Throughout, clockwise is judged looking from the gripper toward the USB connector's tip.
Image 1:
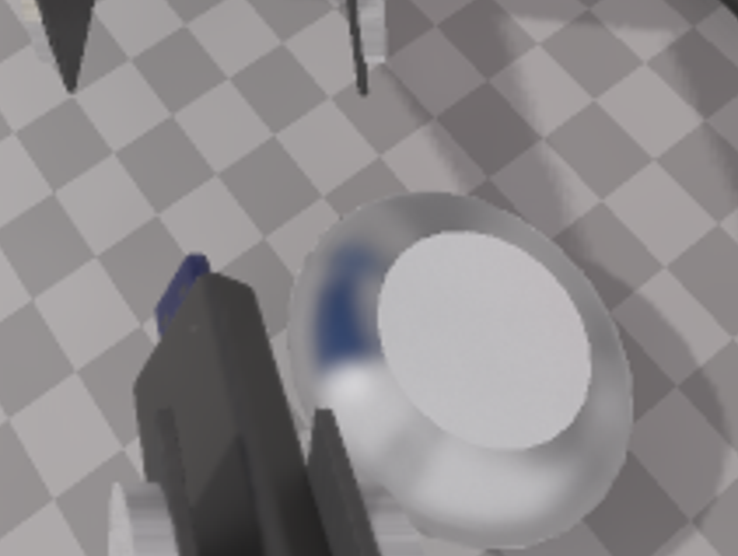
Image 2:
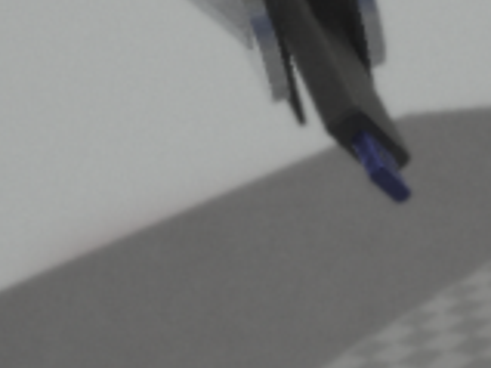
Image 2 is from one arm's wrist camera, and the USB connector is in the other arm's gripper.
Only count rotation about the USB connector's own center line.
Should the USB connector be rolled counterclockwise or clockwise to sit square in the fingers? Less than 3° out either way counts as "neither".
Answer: counterclockwise

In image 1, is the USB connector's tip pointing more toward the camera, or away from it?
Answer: away

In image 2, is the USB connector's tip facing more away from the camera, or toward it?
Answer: toward

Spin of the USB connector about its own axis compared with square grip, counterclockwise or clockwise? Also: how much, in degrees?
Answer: 24.3° clockwise
